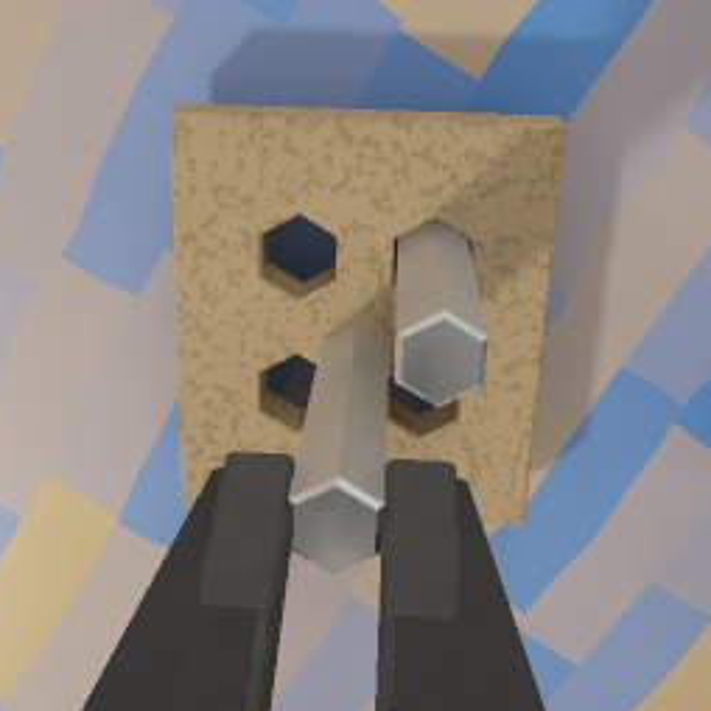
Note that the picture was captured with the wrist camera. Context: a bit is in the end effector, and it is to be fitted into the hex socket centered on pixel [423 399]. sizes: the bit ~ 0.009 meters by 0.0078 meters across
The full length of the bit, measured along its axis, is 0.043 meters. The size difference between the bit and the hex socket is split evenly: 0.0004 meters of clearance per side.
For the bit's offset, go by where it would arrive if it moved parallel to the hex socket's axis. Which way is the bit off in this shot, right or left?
It's off to the left.
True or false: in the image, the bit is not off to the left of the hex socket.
False
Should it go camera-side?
No.
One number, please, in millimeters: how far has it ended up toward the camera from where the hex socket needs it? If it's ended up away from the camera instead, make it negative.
+4.7 mm
